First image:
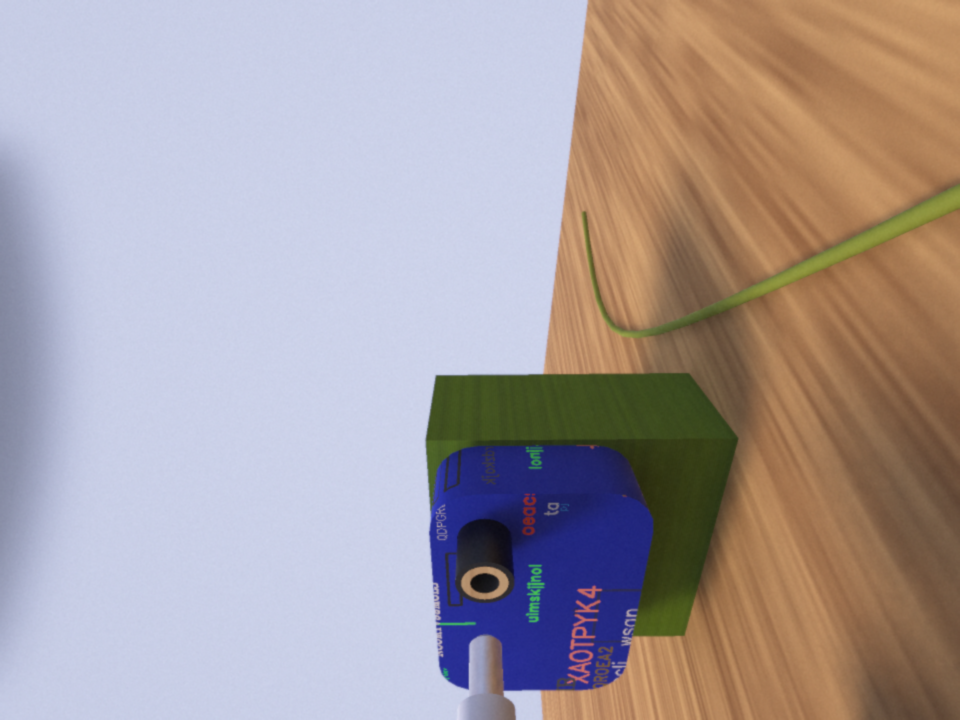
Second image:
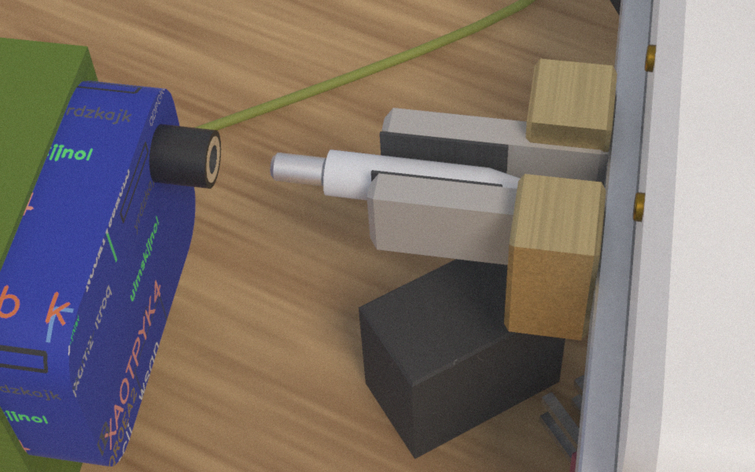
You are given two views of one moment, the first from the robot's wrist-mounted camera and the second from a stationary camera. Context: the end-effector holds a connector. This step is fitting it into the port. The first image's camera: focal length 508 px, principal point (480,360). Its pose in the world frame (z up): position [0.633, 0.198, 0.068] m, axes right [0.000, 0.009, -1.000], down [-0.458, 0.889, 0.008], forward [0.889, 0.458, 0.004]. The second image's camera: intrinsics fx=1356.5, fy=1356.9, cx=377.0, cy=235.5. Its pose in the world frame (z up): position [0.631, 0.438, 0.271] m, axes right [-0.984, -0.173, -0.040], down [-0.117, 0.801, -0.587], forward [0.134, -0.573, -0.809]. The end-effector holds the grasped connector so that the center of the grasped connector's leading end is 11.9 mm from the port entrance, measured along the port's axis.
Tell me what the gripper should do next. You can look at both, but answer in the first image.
It's lined up and straight, so push it straight in.
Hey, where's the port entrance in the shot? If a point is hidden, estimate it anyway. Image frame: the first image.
(484,583)
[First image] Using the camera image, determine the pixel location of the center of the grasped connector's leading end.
(485,641)
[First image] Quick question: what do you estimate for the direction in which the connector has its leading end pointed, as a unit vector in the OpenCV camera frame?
[0.00, -0.46, 0.89]
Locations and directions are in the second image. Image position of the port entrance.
(213,159)
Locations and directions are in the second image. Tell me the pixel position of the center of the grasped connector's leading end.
(272,166)
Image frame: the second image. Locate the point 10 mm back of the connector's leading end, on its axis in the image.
(323,171)
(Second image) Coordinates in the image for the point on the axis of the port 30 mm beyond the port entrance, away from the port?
(364,176)
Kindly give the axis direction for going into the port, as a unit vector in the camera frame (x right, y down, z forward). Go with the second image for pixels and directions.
[-0.98, -0.12, 0.13]
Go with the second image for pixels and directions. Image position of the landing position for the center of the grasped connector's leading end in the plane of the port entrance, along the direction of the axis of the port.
(213,159)
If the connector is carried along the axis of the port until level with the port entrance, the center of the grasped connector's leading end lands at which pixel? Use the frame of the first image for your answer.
(484,583)
